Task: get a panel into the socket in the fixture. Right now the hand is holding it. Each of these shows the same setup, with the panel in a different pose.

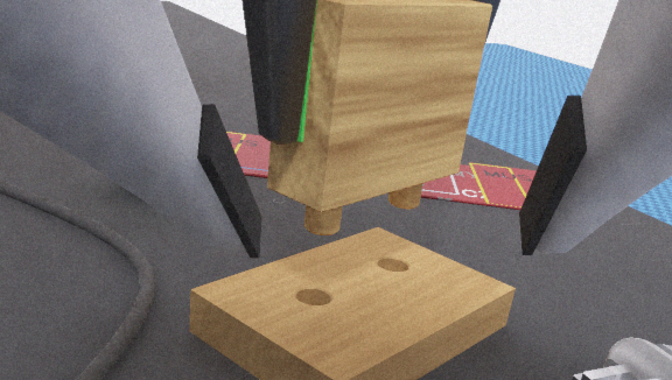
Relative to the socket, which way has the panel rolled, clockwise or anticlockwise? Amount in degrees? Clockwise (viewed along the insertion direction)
0.0°
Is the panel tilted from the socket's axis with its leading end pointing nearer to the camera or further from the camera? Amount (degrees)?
0.0°
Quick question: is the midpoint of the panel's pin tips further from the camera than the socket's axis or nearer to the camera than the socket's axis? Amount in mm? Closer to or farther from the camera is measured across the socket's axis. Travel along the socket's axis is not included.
0 mm
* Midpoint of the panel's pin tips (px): (364, 215)
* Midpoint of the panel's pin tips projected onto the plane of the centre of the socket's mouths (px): (355, 278)

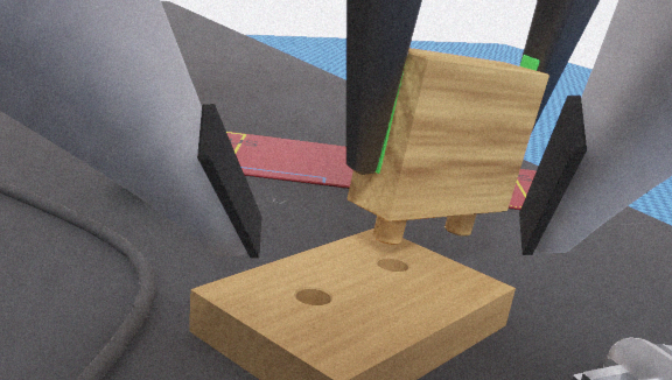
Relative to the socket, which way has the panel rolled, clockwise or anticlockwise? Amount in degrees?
7.6° clockwise
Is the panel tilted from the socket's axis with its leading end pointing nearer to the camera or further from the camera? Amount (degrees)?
4.4° nearer
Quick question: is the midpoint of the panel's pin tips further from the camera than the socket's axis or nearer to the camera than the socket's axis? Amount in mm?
29 mm further
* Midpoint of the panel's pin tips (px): (423, 235)
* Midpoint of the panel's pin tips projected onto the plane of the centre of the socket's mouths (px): (422, 242)

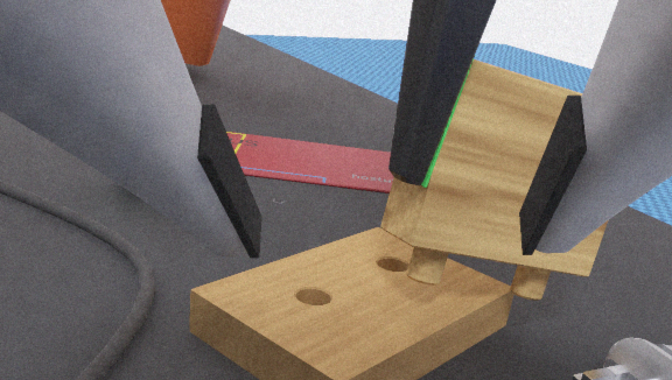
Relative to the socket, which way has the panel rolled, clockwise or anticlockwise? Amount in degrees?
28.0° clockwise
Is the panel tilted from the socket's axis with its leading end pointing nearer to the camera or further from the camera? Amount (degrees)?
13.8° nearer
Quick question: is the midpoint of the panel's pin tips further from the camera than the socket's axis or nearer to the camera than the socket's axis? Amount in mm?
1 mm nearer
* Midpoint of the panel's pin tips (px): (475, 288)
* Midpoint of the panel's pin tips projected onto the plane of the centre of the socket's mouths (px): (472, 302)
